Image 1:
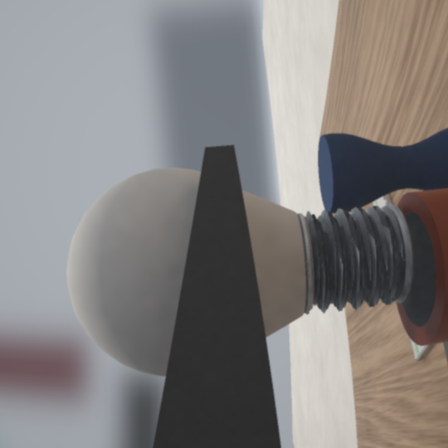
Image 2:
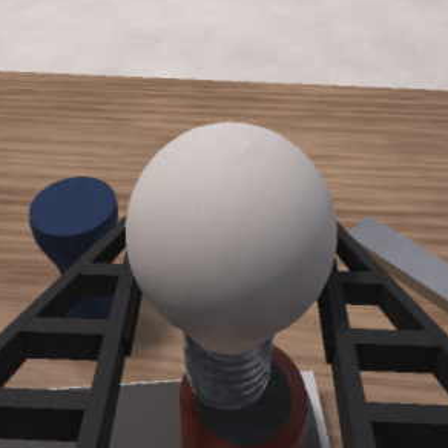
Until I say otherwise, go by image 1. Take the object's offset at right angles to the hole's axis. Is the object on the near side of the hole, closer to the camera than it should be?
No
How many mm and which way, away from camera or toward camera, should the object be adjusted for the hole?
4.4 mm toward the camera.
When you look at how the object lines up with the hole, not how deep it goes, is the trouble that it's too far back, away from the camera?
Yes
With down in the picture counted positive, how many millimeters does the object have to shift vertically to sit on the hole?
2.9 mm
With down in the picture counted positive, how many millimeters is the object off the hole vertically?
-2.9 mm
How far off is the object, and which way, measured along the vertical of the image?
2.9 mm toward the top
